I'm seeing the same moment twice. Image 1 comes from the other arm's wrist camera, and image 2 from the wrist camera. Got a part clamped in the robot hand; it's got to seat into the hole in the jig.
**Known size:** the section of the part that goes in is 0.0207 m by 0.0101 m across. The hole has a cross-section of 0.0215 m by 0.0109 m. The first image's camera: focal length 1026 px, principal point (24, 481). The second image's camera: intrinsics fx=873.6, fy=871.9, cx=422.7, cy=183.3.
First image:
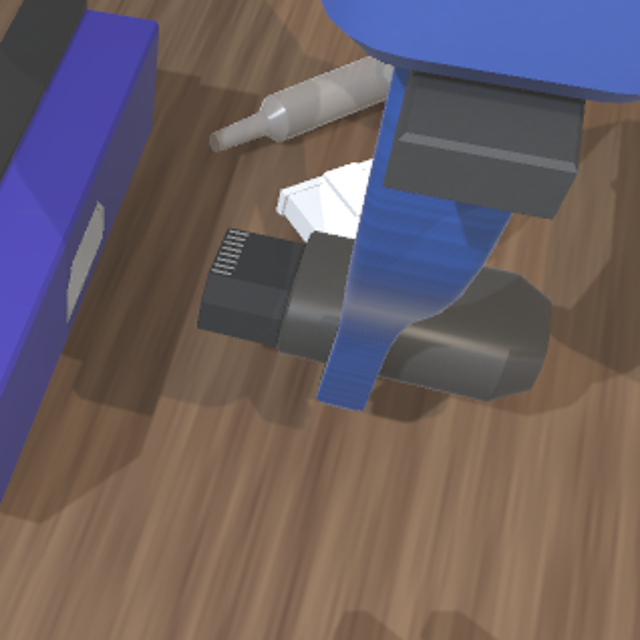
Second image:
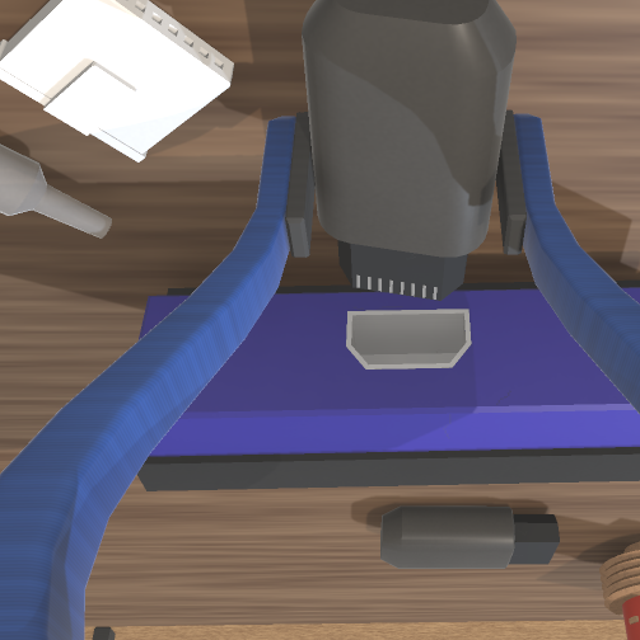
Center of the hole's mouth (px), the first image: (85, 255)
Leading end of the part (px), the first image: (214, 272)
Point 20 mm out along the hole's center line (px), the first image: (189, 277)
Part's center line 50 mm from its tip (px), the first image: (499, 336)
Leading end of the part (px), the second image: (401, 269)
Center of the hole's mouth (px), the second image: (408, 338)
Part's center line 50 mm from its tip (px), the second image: (409, 34)
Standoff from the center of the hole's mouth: 24.4 mm
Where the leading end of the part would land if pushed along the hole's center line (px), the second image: (404, 347)
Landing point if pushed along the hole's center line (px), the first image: (87, 245)
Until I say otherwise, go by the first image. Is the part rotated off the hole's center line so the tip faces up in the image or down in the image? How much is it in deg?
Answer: Up, 1°
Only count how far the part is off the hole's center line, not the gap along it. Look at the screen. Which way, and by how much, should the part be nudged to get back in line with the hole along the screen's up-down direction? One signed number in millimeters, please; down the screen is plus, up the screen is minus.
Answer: +1.9 mm
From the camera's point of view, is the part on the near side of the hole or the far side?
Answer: The near side.
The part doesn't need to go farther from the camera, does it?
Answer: Yes, it does.
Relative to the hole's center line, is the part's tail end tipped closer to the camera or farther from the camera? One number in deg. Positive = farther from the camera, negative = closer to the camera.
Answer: -2
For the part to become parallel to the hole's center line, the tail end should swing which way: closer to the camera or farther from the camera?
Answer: Farther
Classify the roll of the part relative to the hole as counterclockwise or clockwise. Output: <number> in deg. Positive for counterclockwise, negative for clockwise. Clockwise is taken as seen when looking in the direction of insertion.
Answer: -10
